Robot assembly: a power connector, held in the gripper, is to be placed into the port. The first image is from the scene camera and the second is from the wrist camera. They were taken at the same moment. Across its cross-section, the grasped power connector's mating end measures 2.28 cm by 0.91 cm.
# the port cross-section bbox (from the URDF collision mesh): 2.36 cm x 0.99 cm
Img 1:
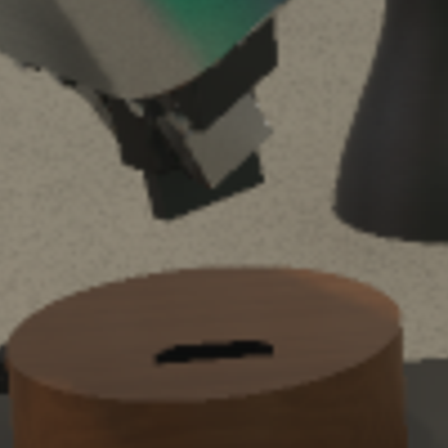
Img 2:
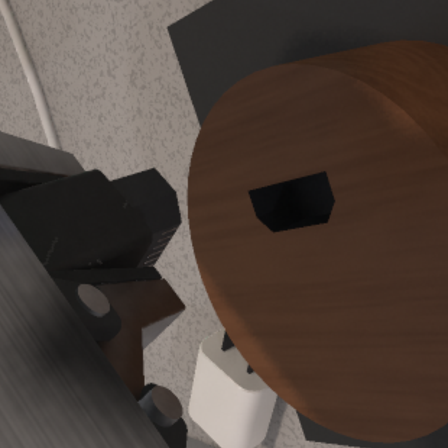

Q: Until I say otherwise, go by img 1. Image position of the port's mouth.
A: [214, 351]
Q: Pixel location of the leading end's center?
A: [204, 199]
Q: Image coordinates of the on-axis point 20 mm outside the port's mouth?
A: [208, 258]
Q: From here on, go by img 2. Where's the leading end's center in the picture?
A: [146, 232]
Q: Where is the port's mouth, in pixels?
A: [292, 204]
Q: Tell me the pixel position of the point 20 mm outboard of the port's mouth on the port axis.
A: [218, 235]
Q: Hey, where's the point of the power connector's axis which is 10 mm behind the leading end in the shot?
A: [100, 250]
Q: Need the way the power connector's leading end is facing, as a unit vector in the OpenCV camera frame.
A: [0.53, -0.31, 0.79]
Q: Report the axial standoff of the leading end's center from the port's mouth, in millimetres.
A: 34.0
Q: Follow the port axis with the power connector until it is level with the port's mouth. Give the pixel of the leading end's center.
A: [284, 180]
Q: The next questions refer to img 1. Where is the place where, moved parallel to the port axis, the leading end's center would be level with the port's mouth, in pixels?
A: [214, 360]
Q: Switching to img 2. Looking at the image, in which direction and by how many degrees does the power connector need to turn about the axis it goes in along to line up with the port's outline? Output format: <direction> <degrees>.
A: clockwise 31
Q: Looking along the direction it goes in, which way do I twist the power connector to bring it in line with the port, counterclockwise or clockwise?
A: Twist it 31° clockwise.
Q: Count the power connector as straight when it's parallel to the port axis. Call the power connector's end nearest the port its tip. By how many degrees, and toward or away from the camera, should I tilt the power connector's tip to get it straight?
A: 9 degrees, toward the camera.
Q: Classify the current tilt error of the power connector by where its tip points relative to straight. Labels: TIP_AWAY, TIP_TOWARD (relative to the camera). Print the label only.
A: TIP_AWAY
